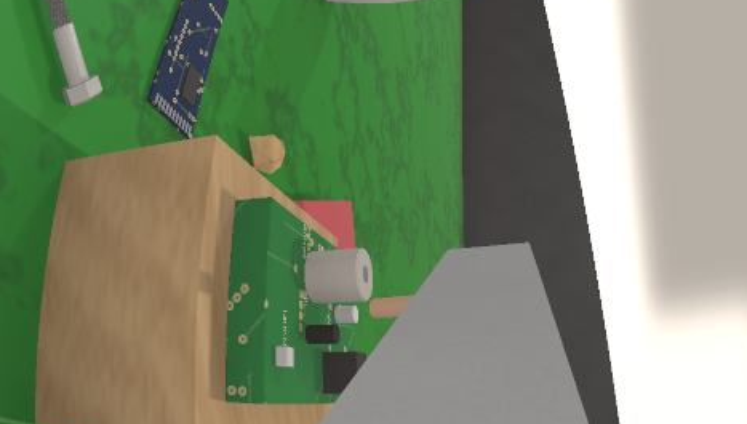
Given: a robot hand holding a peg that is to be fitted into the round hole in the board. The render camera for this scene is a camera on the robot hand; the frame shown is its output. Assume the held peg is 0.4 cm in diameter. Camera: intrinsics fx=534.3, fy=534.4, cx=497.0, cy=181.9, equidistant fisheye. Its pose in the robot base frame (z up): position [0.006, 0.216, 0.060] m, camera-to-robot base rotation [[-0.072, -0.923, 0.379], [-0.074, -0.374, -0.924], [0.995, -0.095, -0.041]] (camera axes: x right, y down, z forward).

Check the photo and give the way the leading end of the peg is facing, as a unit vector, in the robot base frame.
[0.03, -0.33, -0.94]
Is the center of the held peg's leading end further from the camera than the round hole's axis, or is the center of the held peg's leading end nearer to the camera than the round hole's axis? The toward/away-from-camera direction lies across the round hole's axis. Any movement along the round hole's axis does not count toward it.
nearer
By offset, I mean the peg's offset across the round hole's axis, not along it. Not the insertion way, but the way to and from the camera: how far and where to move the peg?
15 mm farther from the camera
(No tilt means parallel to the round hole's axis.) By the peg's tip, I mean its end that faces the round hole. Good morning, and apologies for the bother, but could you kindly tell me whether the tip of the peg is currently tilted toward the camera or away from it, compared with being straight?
Away
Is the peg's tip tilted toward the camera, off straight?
No.
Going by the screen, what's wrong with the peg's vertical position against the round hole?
It's low
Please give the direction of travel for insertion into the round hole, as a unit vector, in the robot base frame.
[0.00, 0.00, -1.00]
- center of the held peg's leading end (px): (375, 308)
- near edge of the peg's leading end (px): (369, 309)
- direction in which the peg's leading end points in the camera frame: [-0.92, 0.18, 0.35]
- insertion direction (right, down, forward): [-0.99, 0.09, 0.04]
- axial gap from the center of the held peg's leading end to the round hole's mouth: 6 mm
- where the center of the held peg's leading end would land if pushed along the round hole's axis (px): (346, 309)
